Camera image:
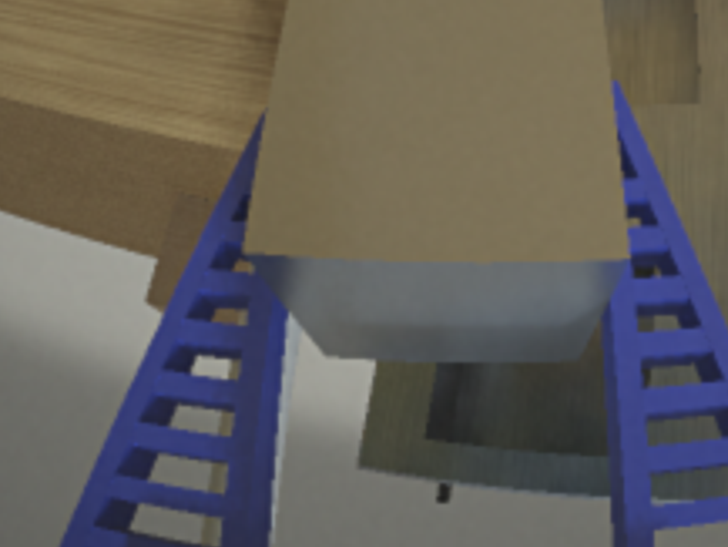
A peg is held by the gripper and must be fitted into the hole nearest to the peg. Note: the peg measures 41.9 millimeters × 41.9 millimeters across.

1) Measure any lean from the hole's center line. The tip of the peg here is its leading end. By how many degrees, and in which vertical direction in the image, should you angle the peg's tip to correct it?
2° up
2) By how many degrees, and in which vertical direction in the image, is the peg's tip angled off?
2° down
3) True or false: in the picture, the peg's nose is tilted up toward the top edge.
False
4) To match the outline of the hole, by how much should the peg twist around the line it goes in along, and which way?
Clockwise, 8°.
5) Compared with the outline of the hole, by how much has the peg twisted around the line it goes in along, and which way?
Anticlockwise, 8°.
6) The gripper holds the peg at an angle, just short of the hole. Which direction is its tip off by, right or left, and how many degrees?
Left, 14 degrees
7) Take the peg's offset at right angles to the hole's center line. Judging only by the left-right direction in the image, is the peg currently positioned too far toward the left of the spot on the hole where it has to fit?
Yes
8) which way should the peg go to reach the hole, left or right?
right
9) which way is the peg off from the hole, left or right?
left
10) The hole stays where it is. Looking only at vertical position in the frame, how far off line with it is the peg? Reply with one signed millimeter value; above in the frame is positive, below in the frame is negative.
+11.8 mm
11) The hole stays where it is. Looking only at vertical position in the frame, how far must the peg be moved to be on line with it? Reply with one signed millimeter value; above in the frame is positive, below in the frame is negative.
-11.8 mm
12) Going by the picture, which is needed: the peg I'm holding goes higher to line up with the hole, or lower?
lower
